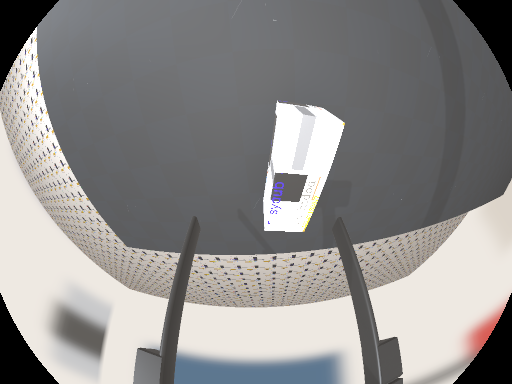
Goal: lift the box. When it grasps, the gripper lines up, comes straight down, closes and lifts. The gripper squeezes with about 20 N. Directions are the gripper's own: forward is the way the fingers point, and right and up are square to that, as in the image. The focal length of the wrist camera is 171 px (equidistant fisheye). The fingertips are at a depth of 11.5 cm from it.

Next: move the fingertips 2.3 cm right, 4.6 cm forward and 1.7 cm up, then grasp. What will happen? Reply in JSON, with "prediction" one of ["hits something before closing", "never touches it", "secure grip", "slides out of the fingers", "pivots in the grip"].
{"prediction": "secure grip"}

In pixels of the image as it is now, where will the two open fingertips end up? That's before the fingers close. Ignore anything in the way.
(236, 166) and (345, 170)
